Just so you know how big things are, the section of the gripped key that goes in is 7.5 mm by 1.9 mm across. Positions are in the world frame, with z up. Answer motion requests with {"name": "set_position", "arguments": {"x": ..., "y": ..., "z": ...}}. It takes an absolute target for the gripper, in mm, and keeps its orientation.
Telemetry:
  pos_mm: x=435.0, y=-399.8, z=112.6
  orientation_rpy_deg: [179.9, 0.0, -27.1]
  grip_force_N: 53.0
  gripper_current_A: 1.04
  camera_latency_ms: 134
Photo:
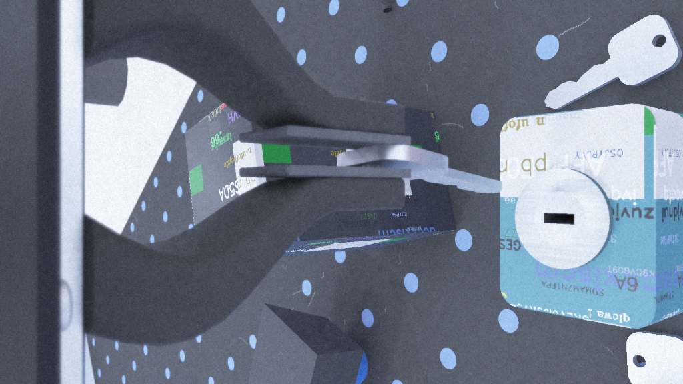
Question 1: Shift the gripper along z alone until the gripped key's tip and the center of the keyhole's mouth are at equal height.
{"name": "set_position", "arguments": {"x": 435.0, "y": -399.8, "z": 98.3}}
